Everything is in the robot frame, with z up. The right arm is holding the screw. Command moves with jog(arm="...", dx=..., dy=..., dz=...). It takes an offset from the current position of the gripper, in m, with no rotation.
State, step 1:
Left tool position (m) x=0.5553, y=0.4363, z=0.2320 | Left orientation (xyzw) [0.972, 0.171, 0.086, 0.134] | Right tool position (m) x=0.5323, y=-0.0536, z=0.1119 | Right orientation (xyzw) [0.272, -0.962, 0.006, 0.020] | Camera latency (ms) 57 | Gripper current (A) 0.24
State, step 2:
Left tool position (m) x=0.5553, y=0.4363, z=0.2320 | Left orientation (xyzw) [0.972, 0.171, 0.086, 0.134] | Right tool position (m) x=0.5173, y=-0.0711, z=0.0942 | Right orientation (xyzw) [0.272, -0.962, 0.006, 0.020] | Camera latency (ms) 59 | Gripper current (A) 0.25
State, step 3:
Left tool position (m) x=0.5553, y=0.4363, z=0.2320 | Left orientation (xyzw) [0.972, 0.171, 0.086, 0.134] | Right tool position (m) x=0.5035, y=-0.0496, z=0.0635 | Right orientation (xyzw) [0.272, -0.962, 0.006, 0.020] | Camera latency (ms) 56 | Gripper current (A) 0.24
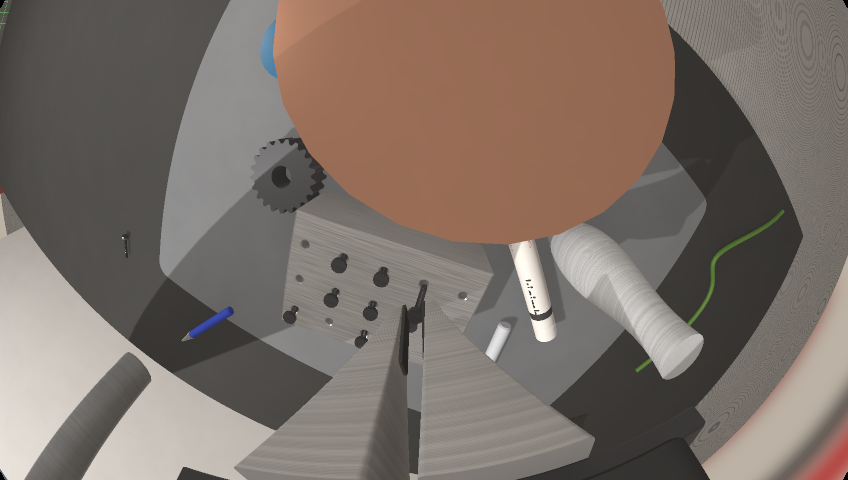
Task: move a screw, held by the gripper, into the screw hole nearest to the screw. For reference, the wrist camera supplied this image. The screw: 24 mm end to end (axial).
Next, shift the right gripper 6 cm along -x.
jog(arm="right", dx=-0.0600, dy=0.0000, dz=0.0000)
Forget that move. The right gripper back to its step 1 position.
jog(arm="right", dx=0.0288, dy=-0.0040, dz=0.0484)
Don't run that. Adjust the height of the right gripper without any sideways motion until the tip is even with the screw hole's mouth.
jog(arm="right", dx=0.0000, dy=0.0000, dz=-0.0016)
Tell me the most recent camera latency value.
56 ms
